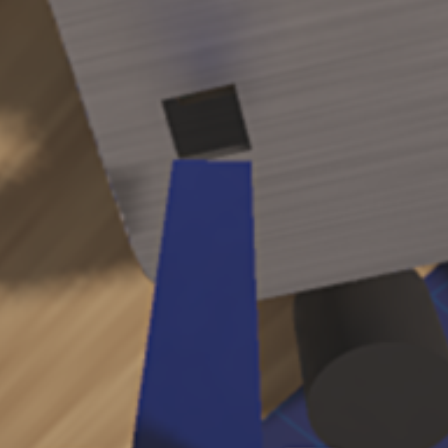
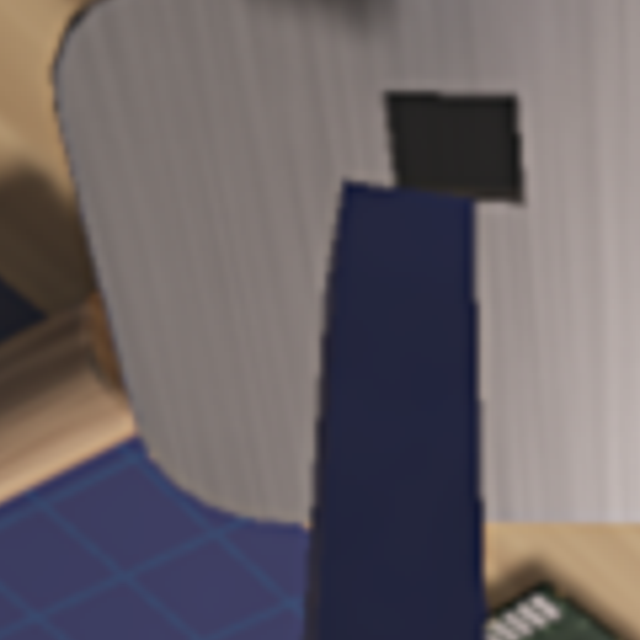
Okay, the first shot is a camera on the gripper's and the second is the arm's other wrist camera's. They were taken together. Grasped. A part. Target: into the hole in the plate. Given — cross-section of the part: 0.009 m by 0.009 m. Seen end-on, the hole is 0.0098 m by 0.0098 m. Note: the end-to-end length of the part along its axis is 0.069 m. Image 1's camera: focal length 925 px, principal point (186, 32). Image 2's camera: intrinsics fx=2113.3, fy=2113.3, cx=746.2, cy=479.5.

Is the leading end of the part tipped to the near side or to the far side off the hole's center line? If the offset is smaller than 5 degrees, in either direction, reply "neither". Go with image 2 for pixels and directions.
neither
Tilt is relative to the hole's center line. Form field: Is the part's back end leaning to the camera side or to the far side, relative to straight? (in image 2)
The back end leans 3° to the camera side.
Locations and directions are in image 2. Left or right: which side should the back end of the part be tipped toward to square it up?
Left
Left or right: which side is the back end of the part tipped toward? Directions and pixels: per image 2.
Right
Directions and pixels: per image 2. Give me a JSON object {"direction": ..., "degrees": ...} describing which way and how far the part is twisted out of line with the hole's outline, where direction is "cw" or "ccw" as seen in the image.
{"direction": "cw", "degrees": 15}
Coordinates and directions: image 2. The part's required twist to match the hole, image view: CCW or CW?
CCW
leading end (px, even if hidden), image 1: (211, 193)
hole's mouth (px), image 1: (205, 125)
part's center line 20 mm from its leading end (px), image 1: (206, 293)
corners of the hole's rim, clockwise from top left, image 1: (158, 100), (234, 83), (252, 150), (178, 166)
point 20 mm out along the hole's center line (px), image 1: (208, 218)
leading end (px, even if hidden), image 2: (399, 238)
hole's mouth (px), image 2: (455, 149)
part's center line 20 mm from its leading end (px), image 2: (395, 427)
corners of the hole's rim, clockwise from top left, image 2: (380, 91), (518, 92), (526, 204), (394, 203)
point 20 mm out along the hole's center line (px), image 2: (428, 324)
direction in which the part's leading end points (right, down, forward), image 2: [-0.11, -0.67, 0.73]
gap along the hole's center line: 10.9 mm
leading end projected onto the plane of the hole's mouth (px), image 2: (415, 147)
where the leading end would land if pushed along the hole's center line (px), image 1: (209, 145)
